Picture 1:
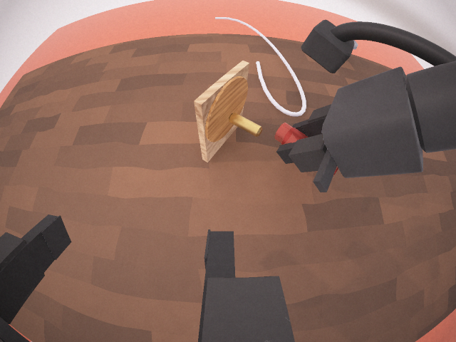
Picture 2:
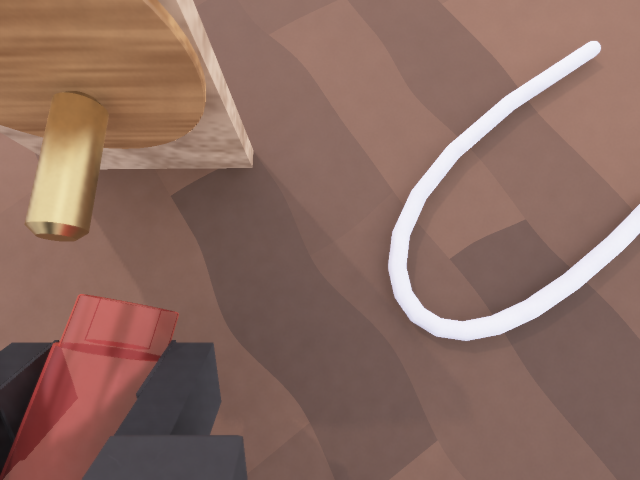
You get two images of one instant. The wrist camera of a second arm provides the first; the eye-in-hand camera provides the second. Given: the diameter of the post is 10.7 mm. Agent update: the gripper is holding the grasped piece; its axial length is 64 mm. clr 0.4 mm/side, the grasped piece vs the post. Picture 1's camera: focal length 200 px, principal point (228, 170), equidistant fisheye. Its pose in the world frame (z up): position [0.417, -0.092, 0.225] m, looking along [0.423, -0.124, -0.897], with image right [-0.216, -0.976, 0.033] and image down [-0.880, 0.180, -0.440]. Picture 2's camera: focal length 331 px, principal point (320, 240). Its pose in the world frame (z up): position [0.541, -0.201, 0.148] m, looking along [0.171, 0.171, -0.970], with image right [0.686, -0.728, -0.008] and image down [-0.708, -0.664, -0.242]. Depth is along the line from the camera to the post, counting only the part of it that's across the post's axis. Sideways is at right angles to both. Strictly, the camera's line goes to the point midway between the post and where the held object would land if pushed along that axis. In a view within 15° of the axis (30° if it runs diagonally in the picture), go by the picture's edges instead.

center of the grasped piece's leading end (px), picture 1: (280, 130)
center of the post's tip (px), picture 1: (260, 132)
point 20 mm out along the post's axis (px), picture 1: (279, 143)
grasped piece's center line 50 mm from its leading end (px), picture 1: (323, 161)
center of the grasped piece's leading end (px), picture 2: (132, 304)
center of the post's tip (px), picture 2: (56, 237)
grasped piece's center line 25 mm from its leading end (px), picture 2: (85, 441)
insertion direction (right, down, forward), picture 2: [-0.01, -0.97, 0.24]
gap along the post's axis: 13 mm
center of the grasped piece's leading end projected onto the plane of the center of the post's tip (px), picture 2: (140, 240)
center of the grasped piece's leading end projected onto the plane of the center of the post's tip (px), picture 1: (267, 123)
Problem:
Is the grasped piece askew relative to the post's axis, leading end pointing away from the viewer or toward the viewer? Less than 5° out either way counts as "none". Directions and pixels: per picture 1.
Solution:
away
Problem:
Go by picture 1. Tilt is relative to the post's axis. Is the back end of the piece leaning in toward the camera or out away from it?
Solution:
toward
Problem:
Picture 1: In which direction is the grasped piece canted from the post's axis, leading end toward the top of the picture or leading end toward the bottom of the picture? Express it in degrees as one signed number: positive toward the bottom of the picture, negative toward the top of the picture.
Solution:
-5
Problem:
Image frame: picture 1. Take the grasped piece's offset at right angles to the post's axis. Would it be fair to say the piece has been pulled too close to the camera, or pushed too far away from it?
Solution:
pushed
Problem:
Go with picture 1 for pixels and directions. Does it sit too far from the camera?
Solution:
Yes.
